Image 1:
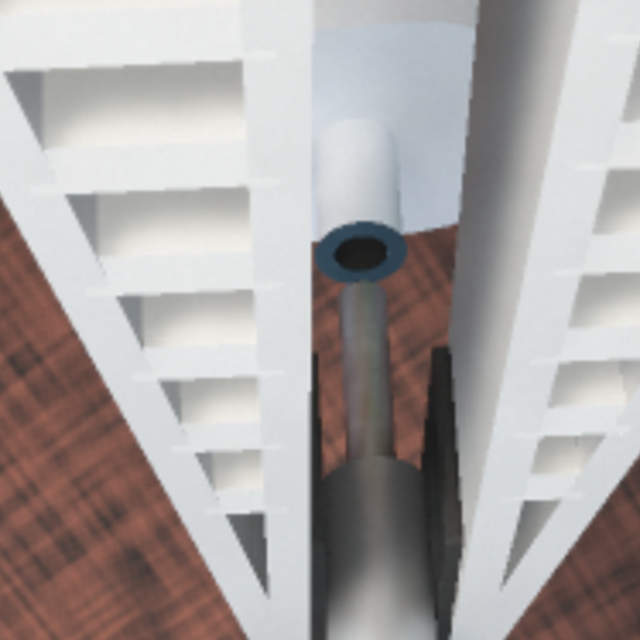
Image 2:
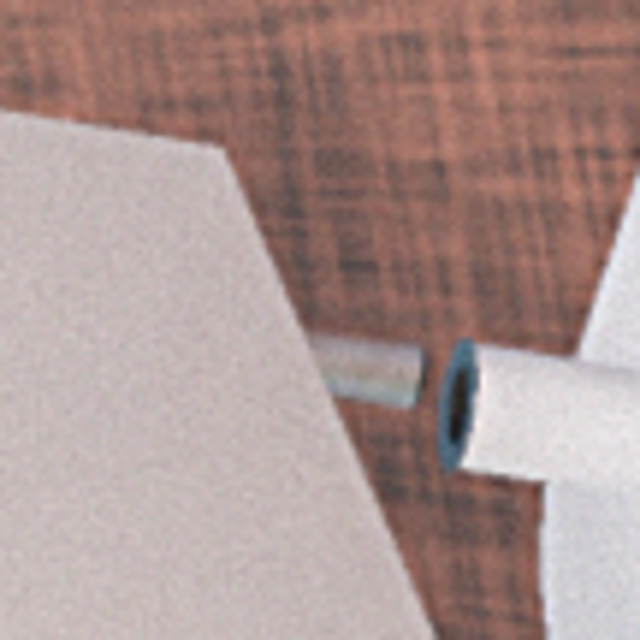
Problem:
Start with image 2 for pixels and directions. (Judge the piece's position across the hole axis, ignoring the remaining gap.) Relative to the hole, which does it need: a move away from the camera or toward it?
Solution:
toward
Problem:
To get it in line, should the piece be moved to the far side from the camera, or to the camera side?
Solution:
To the camera side, 1.7 mm.
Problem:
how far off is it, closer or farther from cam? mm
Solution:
farther, 1.7 mm
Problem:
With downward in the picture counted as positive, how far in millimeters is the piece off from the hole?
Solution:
-1.3 mm
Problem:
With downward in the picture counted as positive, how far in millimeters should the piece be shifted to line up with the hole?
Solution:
+1.3 mm
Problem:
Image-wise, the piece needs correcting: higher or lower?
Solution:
Lower
